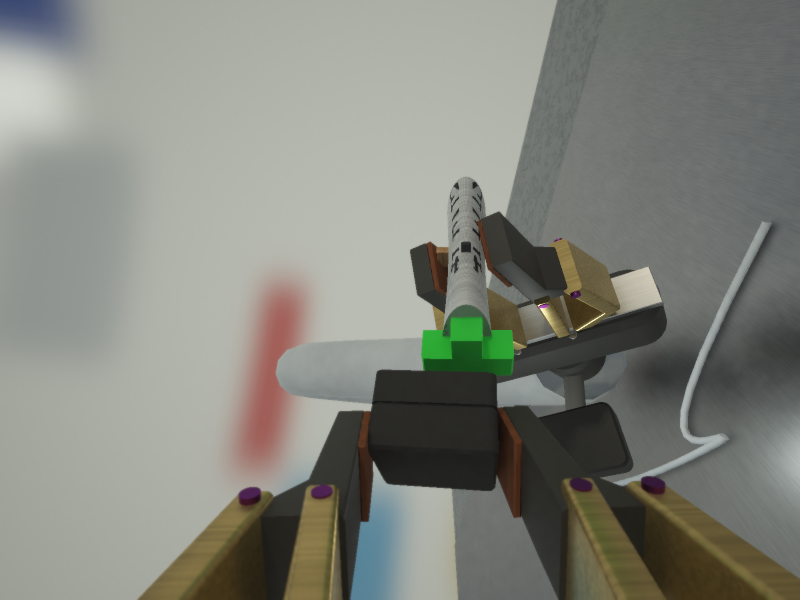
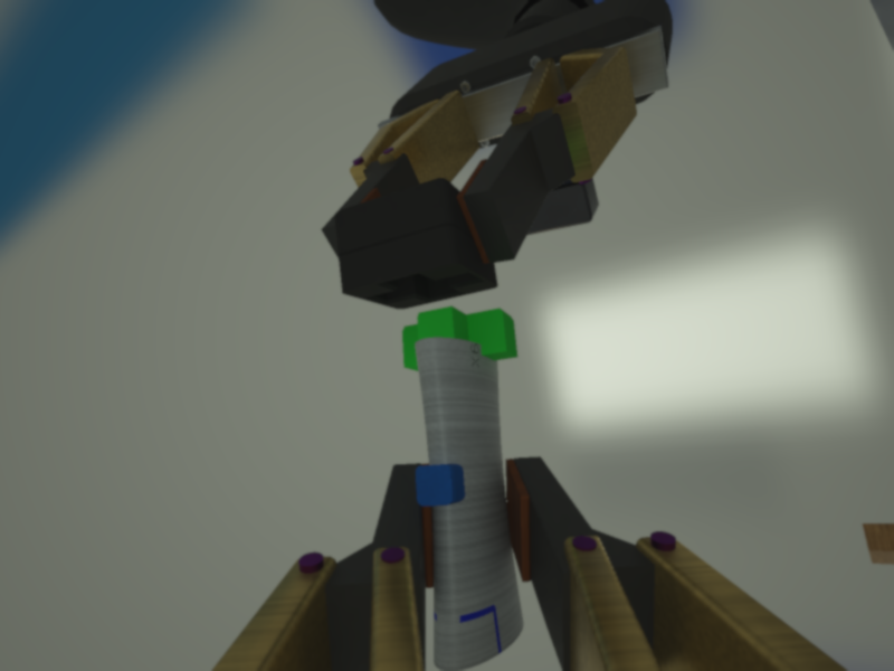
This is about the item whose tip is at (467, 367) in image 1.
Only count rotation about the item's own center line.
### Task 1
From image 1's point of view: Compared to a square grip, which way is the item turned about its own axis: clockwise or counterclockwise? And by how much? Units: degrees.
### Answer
Clockwise, 26°
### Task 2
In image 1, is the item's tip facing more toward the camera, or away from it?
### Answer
Toward
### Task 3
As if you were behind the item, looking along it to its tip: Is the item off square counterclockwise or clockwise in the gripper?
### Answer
Counterclockwise
